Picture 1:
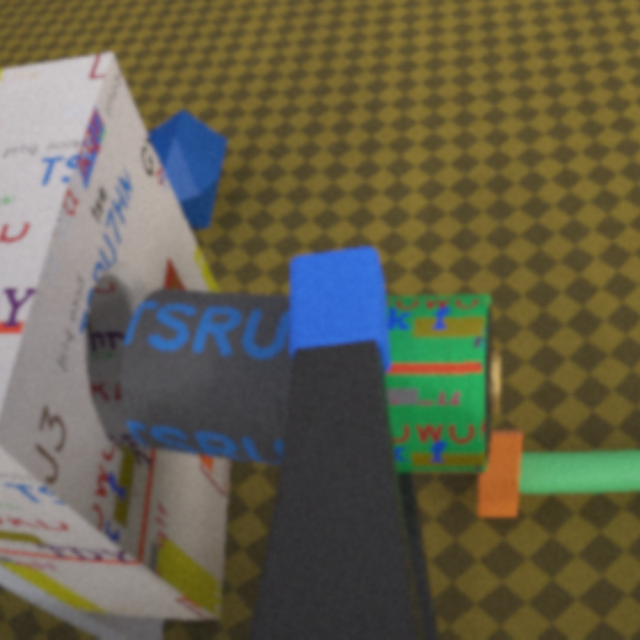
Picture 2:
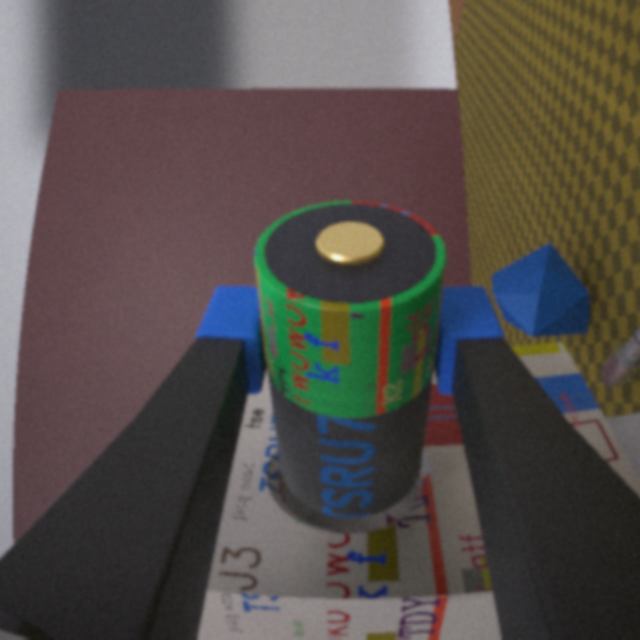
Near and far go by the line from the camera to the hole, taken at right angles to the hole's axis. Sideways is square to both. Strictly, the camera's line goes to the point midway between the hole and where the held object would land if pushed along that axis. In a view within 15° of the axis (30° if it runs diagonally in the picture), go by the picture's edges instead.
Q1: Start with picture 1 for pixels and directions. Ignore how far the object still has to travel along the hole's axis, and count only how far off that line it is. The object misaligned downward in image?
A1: Yes
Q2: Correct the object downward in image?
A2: No
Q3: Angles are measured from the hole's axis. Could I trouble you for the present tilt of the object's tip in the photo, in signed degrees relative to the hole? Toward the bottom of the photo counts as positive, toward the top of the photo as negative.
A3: -9°
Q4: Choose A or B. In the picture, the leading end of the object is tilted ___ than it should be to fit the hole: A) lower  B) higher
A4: B
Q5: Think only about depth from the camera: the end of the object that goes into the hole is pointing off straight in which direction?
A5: Away from the camera
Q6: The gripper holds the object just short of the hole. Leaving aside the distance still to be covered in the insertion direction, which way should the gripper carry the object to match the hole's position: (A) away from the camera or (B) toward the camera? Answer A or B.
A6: A
